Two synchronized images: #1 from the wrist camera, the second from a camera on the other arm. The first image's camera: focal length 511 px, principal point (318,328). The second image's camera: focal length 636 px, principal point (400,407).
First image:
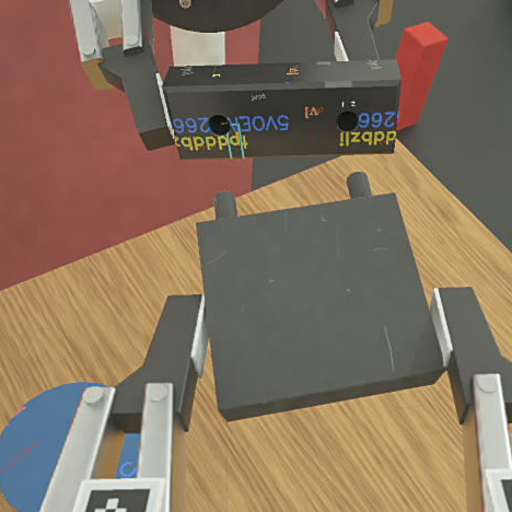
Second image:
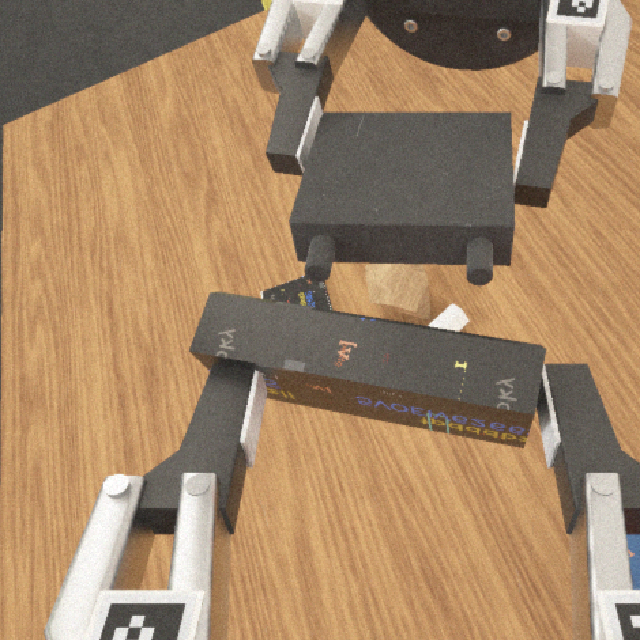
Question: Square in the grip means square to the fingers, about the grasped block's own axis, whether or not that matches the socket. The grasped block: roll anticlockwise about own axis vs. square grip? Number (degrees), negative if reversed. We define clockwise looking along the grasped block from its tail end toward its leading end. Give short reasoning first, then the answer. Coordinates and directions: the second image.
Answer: Across its leading end, its midline runs from (304,273) to (492,277)
Square in the fingers, that would run from (303,271) to (492,279)
So it's rolled about 2° clockwise
=> -2
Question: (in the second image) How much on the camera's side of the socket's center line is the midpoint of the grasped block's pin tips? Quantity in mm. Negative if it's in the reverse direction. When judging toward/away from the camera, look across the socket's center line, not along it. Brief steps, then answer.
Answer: The second image: leading end at (397,275), socket at (380,339)
The first image: leading end at (290,186), socket at (283,124)
Let g be the gap along the axis, d the offset away from the second image's camera, and s the offset to the right in the second image
s ≈ 0.0 mm
In the second image it looks 17.1 mm out along the axis: 0.92 g - 0.38 d = 17.1
In the first image it looks 18.4 mm out along the axis: 0.47 g + 0.83 d + 0.3 s = 18.4
Solving: g = 22.5 mm, d = 9.4 mm
=> -9.4
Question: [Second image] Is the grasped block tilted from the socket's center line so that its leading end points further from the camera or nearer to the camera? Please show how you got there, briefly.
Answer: Leading end at (397,275)
50 mm back along its center line: (411,166)
If it were straight, that would be at (437,122)
The difference has a component of 39.6 px further from the camera
At about 2.31 px/mm, that's 39.6 / 2.31 = 17.1 mm
Its tail end leans asin(17.1 / 50) = 20° that way, so its leading end points nearer to the camera
=> Nearer
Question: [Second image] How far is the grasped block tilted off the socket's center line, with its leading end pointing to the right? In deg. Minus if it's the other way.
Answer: 5
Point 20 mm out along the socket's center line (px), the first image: (281,157)
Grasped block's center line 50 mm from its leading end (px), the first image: (320,330)
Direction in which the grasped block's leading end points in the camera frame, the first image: [-0.19, -0.91, 0.36]
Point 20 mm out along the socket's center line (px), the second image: (399,266)
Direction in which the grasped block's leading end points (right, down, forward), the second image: [-0.08, 0.80, -0.60]
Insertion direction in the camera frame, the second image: [-0.23, 0.93, -0.29]
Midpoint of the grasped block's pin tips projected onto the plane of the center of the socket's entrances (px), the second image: (376,353)
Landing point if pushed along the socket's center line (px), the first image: (291,148)
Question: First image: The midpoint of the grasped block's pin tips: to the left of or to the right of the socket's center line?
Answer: Right
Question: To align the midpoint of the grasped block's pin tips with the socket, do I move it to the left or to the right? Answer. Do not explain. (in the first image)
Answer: Left
